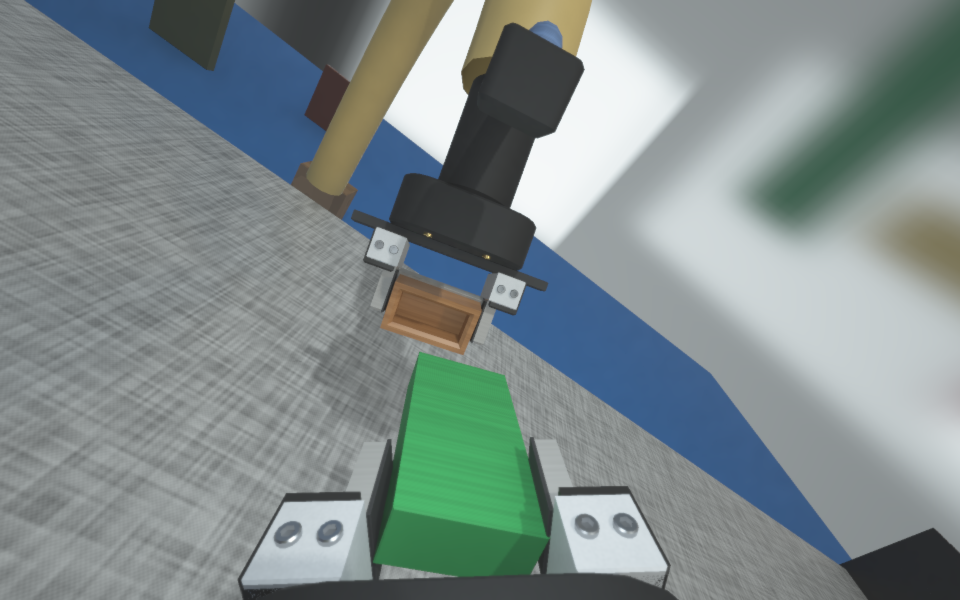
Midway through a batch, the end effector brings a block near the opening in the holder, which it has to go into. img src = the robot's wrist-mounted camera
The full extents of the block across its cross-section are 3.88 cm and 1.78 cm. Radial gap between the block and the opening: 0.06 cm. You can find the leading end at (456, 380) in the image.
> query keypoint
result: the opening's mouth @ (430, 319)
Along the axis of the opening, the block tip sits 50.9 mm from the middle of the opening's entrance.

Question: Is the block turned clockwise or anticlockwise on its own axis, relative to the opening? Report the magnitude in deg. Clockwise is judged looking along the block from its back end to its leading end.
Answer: 2 deg anticlockwise

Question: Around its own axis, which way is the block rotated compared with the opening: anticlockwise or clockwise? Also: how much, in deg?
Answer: 2 deg anticlockwise

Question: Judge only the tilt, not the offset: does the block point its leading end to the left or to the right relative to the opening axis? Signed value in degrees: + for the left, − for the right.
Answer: 2

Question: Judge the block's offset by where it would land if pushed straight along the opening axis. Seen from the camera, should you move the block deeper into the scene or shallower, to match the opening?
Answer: Shallower

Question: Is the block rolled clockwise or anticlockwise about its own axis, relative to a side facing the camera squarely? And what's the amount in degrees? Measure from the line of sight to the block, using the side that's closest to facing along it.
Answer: 20 deg clockwise

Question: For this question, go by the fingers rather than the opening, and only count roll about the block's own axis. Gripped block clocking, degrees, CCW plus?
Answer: -18°

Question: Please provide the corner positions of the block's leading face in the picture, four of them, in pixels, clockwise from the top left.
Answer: (420, 352), (503, 375), (490, 406), (408, 385)

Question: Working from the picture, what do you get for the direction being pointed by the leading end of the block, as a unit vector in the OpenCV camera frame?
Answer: [-0.08, -0.32, 0.95]

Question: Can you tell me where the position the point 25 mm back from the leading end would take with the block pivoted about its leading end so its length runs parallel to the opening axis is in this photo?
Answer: (455, 415)

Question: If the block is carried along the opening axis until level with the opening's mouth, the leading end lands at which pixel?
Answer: (458, 333)
